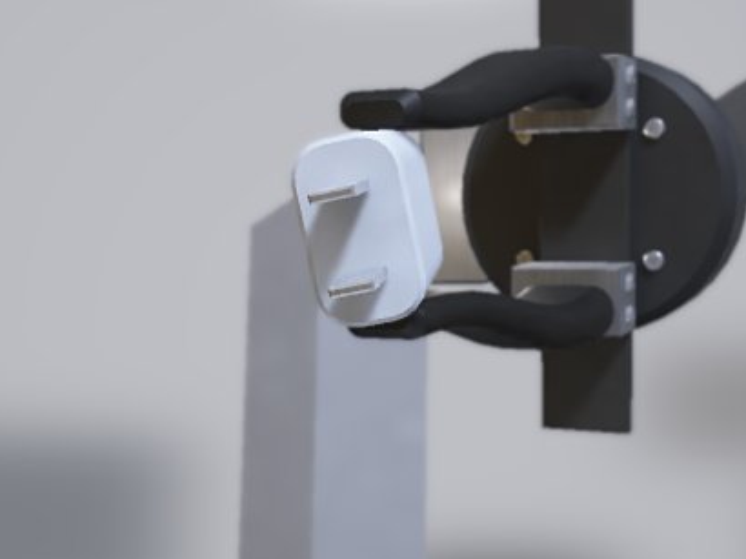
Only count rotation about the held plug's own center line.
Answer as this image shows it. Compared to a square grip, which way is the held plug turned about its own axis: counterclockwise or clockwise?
Counterclockwise
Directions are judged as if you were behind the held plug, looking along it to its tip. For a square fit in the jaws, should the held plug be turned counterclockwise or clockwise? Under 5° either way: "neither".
Counterclockwise
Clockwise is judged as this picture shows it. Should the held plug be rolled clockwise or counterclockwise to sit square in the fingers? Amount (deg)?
Clockwise, 10°
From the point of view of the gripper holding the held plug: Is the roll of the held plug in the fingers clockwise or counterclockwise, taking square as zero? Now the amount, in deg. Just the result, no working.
Clockwise, 10°
